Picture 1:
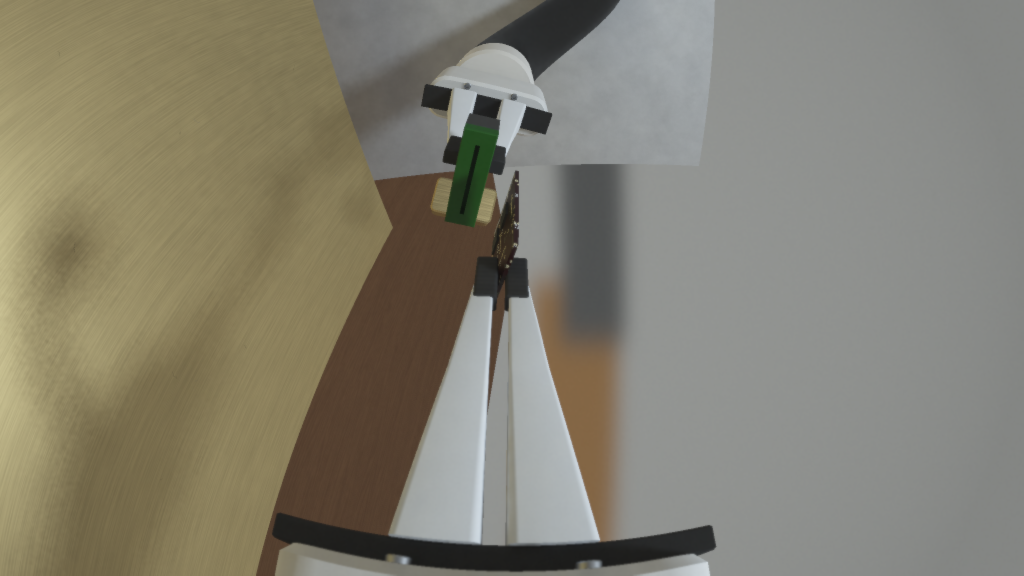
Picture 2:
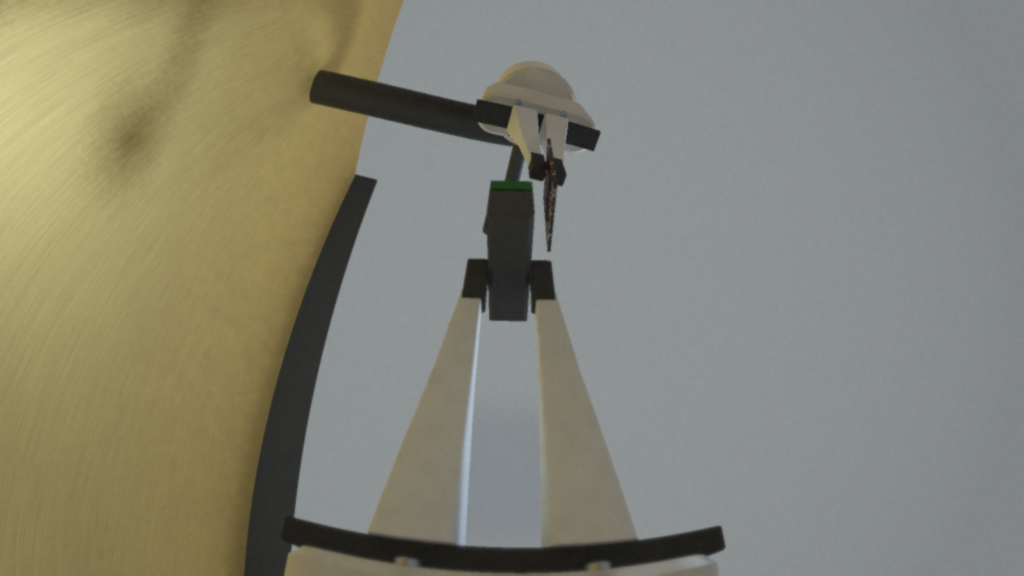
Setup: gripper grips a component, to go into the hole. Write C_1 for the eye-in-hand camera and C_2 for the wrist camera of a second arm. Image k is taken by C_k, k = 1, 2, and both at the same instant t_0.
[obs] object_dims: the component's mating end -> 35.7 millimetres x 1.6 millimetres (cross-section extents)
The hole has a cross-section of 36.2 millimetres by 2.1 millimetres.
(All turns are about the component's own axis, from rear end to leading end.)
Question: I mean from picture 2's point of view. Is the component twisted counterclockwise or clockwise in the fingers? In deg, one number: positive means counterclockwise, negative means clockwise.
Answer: 13
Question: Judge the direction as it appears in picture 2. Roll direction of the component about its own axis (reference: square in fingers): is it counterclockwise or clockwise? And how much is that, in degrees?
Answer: counterclockwise, 13 degrees
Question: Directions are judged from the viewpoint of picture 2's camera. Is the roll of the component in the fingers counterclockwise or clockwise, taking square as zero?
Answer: counterclockwise
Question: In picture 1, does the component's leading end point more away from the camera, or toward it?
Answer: away
